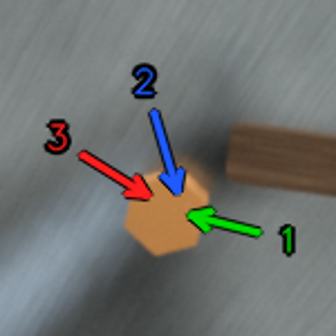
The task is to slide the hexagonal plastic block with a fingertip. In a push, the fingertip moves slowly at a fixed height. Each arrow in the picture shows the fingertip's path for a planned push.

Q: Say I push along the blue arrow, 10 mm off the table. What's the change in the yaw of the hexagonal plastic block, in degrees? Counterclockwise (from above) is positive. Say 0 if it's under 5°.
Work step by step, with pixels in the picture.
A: The push goes from (154, 112) to (177, 190).
In the picture, it goes mostly down.
The center of mass is at (168, 209).
The push's line passes right of the center of mass.
Pushing down, right of the center of mass, turns it clockwise.
Answer: -17
